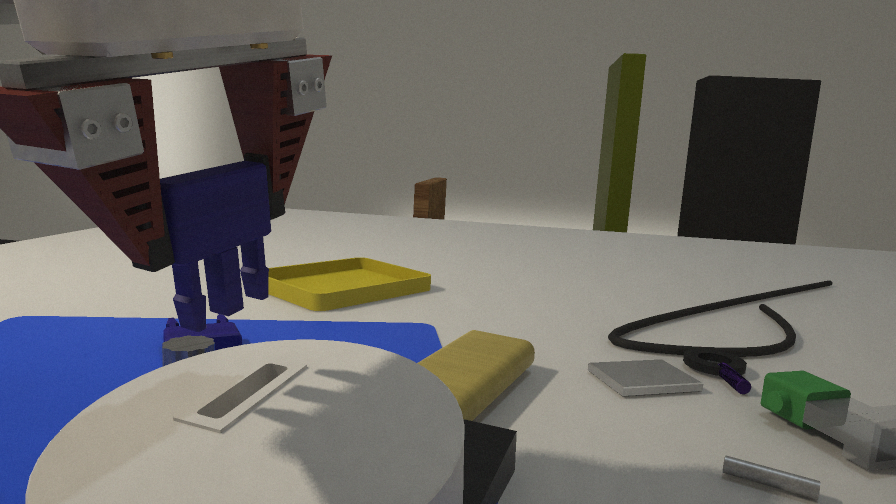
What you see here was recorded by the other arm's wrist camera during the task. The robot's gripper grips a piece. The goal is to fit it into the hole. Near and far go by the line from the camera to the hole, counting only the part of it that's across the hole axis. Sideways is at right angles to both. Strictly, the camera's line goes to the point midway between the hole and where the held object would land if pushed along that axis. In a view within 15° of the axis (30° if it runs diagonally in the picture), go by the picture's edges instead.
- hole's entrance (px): (245, 388)
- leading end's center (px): (227, 310)
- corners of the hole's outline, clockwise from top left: (194, 413), (267, 362), (290, 367), (218, 419)
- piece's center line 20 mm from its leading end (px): (220, 253)
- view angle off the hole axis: 62 deg
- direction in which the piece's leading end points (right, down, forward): [-0.02, 0.94, 0.33]
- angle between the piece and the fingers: 4 deg
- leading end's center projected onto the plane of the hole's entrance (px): (234, 379)
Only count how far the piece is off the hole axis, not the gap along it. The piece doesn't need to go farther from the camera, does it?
No, it doesn't.
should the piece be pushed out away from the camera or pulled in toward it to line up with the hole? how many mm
pulled in toward the camera, 7.5 mm
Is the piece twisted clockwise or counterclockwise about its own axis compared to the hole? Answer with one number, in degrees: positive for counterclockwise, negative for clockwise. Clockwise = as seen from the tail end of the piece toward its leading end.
-5
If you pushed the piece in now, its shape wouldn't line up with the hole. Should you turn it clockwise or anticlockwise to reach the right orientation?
Turn it anticlockwise.
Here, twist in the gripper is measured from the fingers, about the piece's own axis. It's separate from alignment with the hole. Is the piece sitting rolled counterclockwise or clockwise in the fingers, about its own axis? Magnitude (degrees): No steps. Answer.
0 deg
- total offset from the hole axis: 8.2 mm
